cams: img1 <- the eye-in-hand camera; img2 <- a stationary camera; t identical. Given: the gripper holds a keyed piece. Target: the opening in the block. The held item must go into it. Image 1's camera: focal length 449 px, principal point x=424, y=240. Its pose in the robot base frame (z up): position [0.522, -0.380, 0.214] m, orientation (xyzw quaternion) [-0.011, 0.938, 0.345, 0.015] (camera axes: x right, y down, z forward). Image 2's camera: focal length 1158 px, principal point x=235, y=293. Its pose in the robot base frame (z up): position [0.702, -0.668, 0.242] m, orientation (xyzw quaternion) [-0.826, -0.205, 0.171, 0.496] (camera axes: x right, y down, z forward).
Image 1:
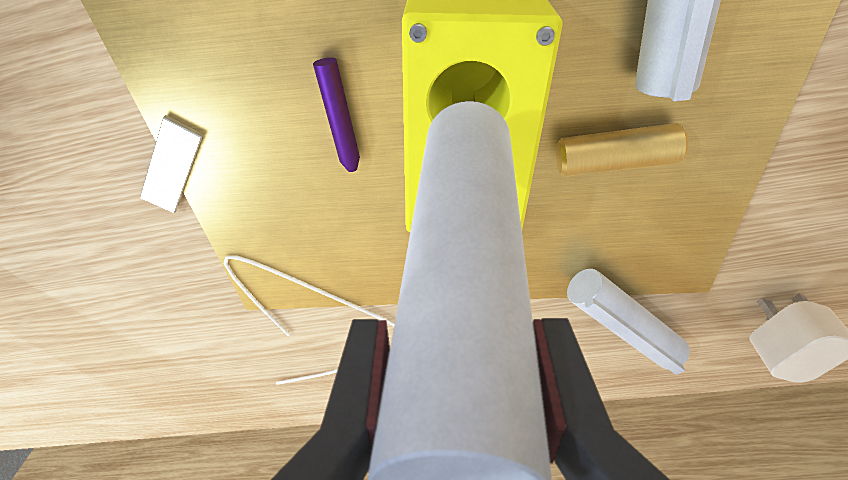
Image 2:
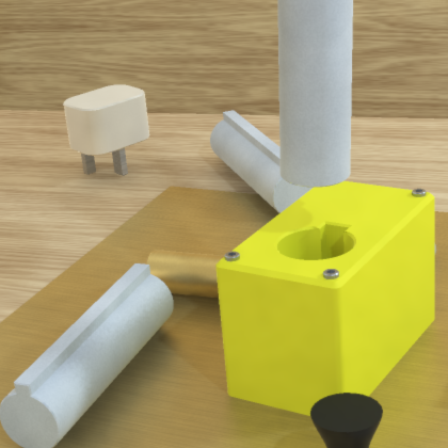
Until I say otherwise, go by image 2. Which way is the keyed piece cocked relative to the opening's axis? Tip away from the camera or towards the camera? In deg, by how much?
Away, 1°
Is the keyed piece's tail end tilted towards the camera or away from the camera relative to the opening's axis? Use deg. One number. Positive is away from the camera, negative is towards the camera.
-1
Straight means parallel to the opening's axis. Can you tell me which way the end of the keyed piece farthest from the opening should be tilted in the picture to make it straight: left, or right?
Left
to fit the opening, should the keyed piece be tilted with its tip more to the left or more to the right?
right
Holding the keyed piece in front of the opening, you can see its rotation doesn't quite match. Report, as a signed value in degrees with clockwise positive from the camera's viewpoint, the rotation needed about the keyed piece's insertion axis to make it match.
+2 degrees
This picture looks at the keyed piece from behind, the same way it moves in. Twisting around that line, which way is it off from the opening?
Counterclockwise.
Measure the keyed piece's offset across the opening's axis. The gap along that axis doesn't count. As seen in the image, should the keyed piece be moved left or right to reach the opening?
Left
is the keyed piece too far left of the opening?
no
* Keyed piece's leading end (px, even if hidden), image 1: x=468, y=140
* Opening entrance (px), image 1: x=469, y=103
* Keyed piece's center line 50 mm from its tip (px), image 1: x=465, y=245
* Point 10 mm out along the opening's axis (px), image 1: x=470, y=115
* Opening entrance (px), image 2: x=315, y=242
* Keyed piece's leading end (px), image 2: x=315, y=174
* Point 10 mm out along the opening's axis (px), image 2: x=314, y=218
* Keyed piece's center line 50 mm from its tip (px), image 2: x=315, y=41
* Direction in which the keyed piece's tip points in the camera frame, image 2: [0.03, 0.88, 0.47]
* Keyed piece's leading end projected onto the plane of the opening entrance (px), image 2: x=318, y=243
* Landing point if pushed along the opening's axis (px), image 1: x=465, y=103
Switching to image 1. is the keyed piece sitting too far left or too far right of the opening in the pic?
too far left
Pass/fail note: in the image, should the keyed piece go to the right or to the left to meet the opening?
To the right
